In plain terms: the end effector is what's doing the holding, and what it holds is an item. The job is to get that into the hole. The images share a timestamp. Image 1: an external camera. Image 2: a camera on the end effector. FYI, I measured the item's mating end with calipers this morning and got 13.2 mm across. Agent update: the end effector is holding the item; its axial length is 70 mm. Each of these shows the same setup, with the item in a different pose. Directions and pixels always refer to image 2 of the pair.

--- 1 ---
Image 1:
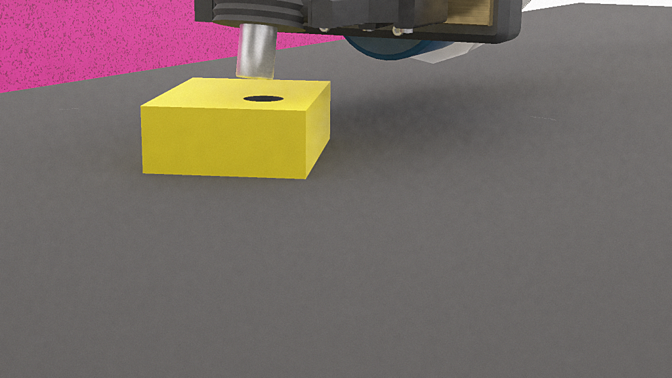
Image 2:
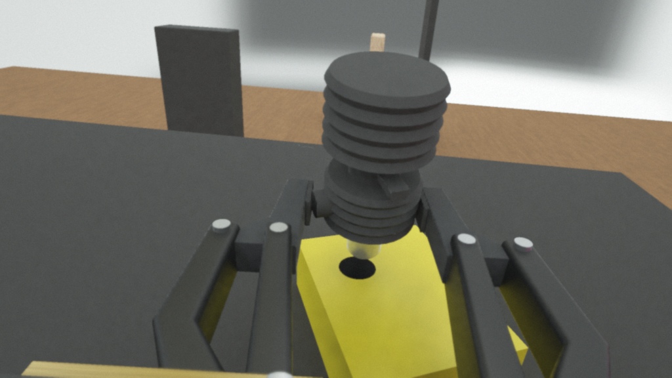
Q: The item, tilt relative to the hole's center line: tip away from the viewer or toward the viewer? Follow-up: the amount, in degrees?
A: away, 11°

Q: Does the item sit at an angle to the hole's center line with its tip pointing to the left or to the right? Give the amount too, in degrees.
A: left, 1°

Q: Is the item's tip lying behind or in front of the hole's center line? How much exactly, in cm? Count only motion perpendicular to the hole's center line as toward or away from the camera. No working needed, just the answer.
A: behind, 0.32 cm

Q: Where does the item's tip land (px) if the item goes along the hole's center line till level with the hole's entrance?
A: x=361, y=262

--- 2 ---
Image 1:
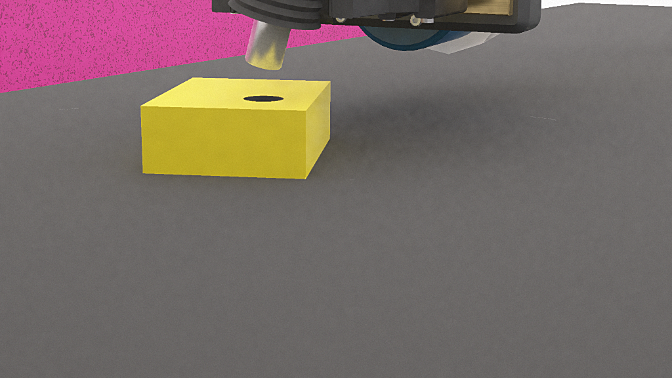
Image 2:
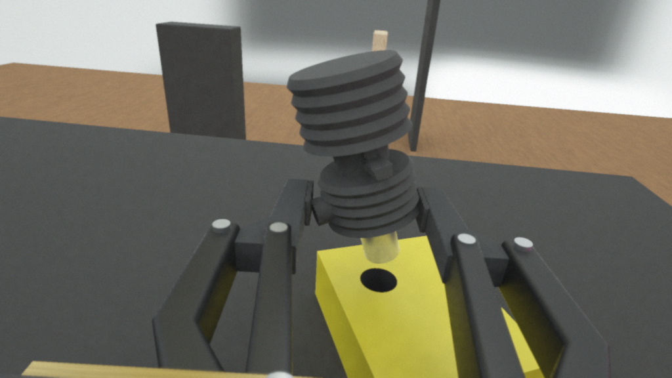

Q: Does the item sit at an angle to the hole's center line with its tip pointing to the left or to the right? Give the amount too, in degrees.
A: right, 16°

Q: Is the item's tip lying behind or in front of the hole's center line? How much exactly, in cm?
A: behind, 0.02 cm

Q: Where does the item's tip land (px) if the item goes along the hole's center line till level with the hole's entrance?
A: x=378, y=279

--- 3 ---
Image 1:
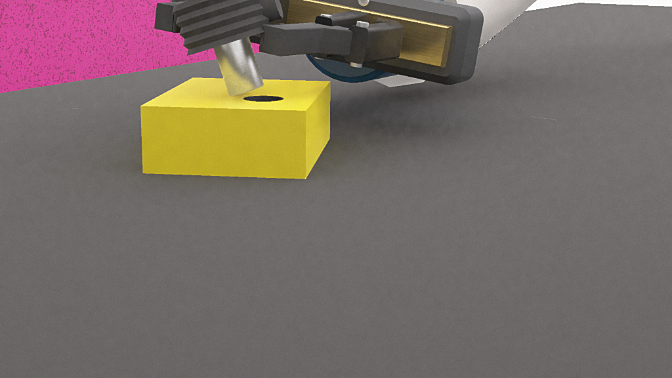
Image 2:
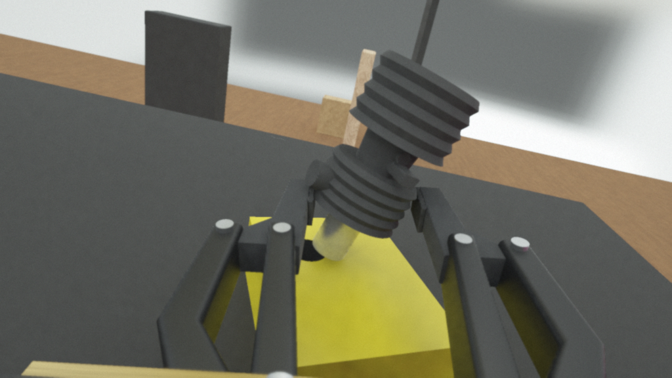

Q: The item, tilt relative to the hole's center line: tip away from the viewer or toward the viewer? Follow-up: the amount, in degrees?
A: toward, 6°

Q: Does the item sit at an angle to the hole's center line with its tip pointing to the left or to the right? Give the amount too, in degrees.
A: left, 17°

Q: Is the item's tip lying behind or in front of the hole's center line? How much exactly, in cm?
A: in front, 0.04 cm

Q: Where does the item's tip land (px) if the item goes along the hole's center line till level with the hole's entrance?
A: x=326, y=254

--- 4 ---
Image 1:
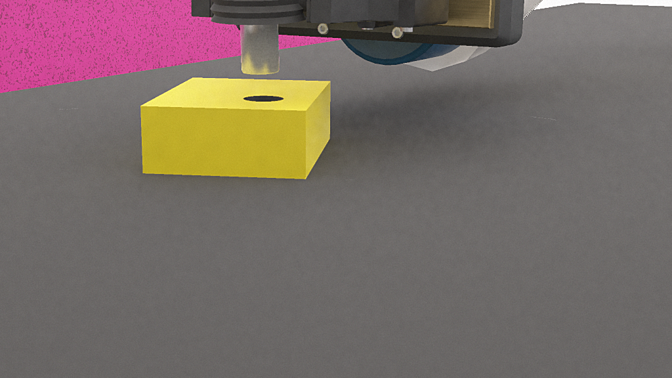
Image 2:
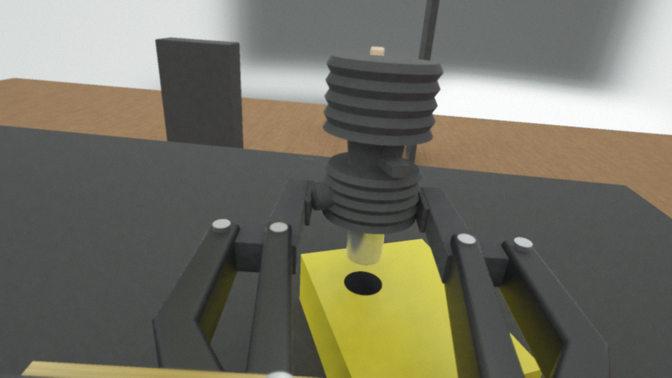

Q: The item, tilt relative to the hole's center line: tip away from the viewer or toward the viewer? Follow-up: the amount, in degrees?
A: toward, 3°

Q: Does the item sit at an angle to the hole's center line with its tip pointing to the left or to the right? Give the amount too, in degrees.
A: 0°

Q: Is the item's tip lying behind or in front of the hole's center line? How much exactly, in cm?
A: behind, 0.29 cm

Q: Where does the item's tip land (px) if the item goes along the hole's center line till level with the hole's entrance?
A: x=361, y=277

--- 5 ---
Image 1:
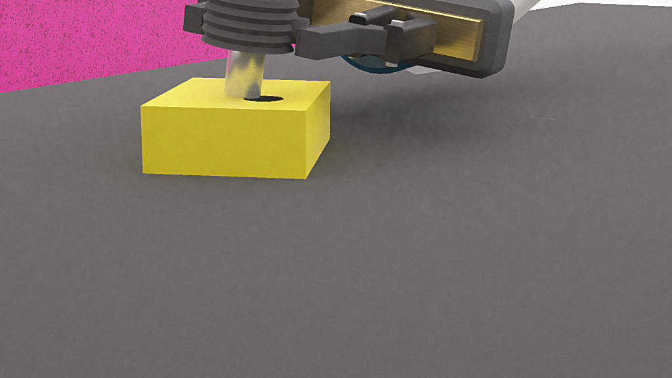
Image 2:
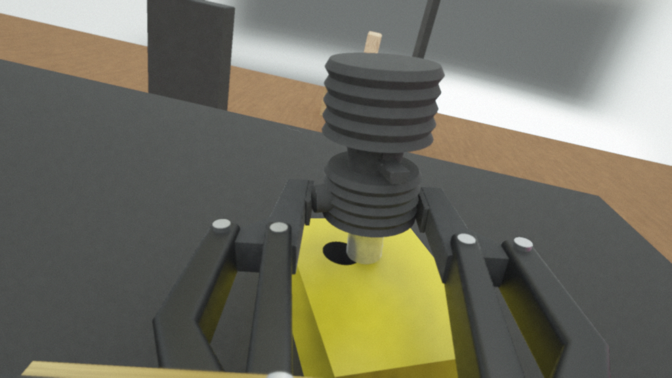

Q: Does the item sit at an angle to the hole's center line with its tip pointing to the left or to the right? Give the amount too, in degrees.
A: right, 8°

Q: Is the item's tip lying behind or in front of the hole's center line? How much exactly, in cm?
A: behind, 0.19 cm

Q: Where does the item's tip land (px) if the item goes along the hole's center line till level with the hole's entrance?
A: x=363, y=256

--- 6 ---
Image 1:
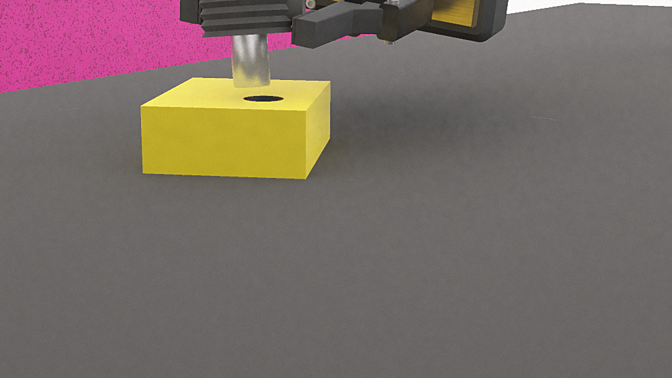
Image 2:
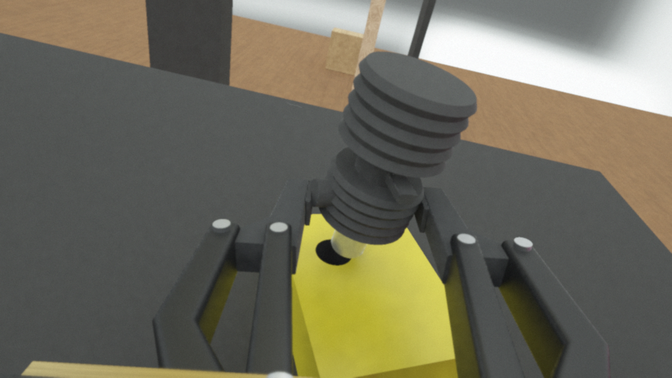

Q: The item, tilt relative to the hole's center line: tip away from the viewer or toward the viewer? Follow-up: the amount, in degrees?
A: away, 2°

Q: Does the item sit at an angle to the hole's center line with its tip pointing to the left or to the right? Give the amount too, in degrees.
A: left, 6°

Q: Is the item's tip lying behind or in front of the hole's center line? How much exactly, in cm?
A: behind, 0.09 cm

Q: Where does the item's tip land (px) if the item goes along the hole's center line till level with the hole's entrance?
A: x=345, y=253
